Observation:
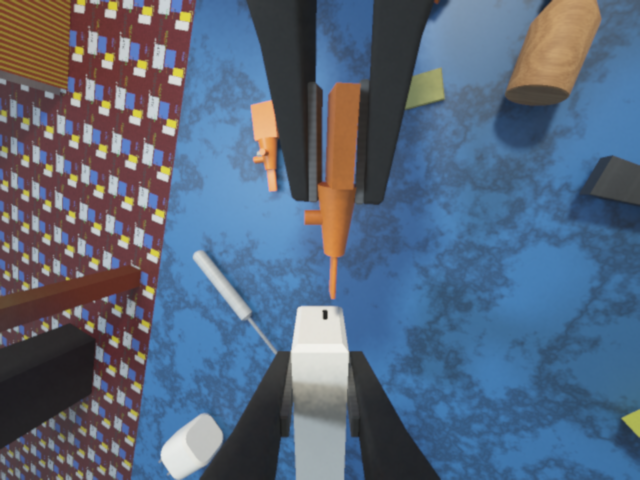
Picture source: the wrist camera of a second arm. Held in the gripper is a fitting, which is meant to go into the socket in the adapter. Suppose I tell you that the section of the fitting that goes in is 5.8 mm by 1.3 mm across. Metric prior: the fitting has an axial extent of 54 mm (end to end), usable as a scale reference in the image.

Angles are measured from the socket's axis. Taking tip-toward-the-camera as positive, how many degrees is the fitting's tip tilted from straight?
-2.8 degrees

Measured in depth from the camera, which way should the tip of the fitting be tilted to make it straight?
Toward the camera

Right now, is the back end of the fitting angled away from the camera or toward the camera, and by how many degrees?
Toward the camera, 2.8 degrees

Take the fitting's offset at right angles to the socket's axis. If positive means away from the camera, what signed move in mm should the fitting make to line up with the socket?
+6.7 mm

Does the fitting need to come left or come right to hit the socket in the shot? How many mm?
Left, 2.2 mm

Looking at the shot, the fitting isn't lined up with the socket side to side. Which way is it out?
Right

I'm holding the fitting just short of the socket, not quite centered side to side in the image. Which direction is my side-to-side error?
Rightward.

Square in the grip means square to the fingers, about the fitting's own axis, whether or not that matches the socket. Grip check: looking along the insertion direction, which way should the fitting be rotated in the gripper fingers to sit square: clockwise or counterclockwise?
Clockwise

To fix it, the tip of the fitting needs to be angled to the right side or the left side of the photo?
It needs to be angled to the right side.

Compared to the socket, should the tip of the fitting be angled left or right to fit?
Right.

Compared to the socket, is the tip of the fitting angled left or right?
Left.
